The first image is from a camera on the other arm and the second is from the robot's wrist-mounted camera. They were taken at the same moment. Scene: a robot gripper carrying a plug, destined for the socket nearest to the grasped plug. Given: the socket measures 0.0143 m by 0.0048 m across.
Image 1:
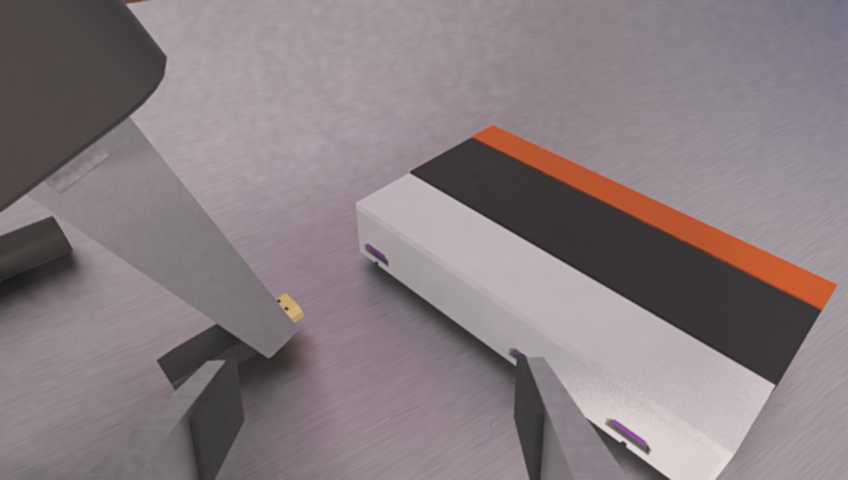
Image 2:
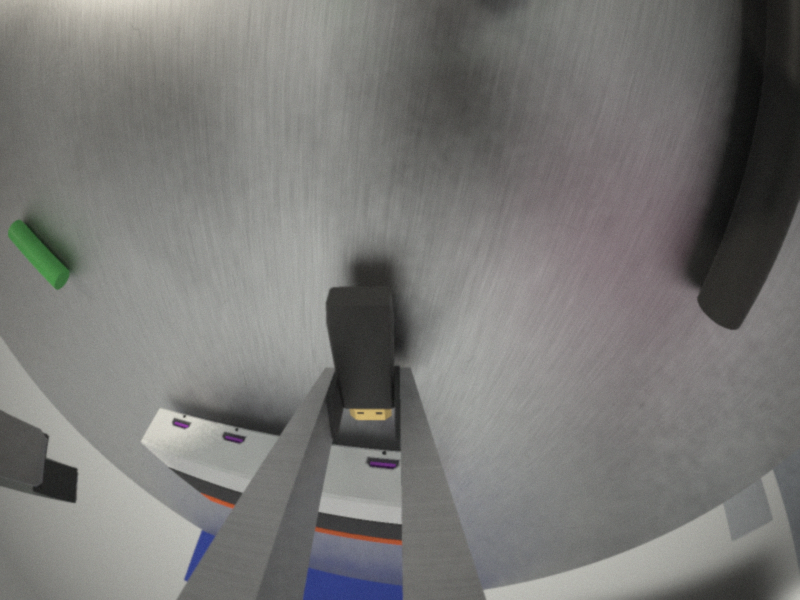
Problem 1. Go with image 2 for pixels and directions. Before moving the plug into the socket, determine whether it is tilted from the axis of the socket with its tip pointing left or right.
Left
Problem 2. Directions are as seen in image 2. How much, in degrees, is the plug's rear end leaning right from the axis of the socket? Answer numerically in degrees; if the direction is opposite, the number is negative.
5
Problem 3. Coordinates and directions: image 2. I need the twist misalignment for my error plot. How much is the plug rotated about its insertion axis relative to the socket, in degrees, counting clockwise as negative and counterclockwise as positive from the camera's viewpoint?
8°
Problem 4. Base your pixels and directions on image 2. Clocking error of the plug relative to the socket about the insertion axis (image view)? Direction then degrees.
CCW 8 deg
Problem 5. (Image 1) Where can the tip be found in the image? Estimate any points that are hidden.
(294, 303)
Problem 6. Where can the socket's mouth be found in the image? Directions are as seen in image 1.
(376, 253)
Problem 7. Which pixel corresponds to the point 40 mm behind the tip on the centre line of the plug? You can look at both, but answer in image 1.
(194, 363)
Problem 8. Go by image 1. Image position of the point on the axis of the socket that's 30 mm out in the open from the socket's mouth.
(318, 290)
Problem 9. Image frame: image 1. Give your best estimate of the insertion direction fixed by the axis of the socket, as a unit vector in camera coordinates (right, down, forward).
[0.70, -0.47, 0.54]
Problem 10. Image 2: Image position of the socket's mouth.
(382, 463)
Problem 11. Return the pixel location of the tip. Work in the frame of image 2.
(371, 415)
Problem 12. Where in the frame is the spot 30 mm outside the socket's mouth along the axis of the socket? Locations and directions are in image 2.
(372, 430)
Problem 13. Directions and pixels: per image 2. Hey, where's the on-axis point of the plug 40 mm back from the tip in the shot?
(361, 325)
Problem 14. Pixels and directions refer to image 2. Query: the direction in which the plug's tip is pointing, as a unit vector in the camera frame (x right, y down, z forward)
[0.01, 0.82, 0.58]
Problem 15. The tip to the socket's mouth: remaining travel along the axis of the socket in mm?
41 mm
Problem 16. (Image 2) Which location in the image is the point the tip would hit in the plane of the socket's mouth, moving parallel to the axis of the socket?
(385, 463)
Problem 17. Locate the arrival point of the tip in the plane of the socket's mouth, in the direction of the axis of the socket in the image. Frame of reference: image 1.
(374, 252)
